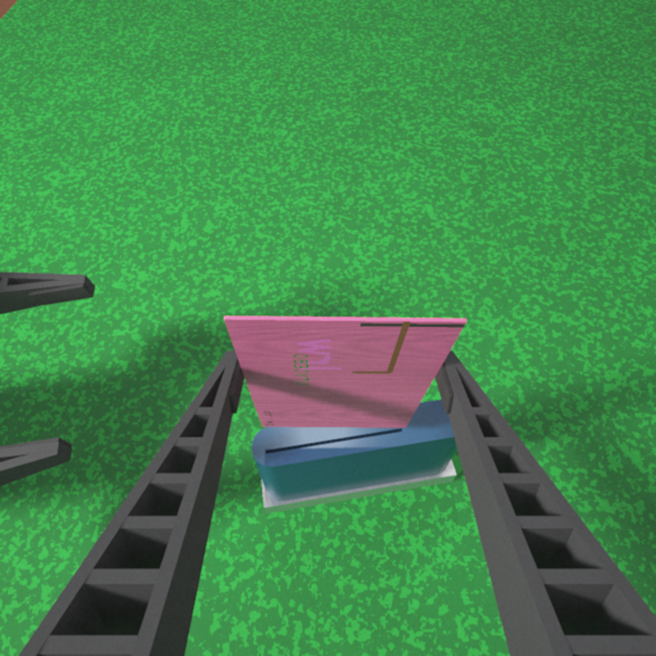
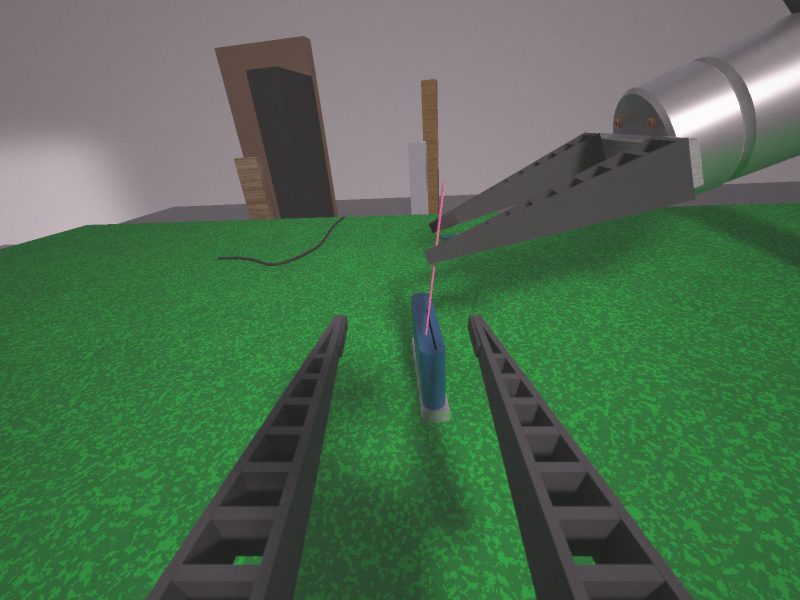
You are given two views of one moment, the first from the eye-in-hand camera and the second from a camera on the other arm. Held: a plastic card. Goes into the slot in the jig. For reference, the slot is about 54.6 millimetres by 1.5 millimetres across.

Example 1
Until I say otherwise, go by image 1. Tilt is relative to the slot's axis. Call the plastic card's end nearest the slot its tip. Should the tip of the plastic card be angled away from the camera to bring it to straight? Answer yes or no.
no

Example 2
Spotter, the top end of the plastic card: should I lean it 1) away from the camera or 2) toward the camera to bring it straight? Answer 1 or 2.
1

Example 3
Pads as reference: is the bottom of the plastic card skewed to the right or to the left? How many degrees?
1° left

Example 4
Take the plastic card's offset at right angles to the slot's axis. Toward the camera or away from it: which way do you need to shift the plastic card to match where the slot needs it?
Toward

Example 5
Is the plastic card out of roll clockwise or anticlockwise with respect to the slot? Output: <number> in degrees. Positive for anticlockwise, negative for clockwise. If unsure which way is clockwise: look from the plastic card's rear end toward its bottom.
-9

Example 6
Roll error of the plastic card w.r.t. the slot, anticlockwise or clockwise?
Clockwise

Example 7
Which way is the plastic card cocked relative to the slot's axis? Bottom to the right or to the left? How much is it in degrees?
2° left

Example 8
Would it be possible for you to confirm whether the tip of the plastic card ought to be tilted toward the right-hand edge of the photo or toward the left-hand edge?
It ought to be tilted toward the right-hand edge.
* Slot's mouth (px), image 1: (334, 440)
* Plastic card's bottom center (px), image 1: (334, 426)
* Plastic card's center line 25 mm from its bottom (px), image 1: (336, 405)
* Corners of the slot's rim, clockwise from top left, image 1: (267, 449), (399, 428), (400, 431), (268, 453)
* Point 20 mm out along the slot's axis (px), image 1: (335, 419)
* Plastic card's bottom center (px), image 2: (428, 314)
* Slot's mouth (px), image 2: (430, 326)
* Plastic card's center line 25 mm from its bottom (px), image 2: (432, 281)
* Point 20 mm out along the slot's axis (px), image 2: (429, 302)
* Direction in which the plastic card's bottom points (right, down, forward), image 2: [-0.06, 0.89, 0.45]
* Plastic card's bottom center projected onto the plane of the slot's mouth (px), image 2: (428, 327)
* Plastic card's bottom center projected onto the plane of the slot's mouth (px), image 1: (334, 437)

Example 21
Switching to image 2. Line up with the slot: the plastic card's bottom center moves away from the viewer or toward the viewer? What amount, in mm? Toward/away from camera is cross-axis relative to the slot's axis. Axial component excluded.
0 mm

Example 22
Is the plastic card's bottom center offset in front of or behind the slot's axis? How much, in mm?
0 mm
